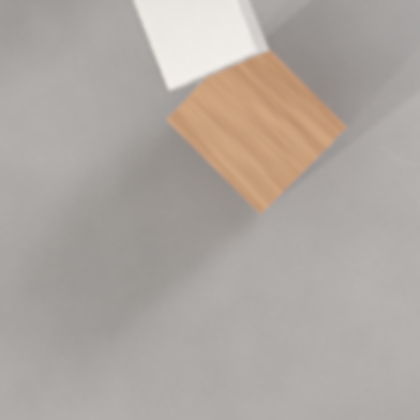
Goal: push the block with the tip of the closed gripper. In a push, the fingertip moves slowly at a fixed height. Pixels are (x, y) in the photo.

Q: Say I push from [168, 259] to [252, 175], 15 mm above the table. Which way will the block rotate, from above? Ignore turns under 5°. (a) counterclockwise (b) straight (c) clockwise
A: a
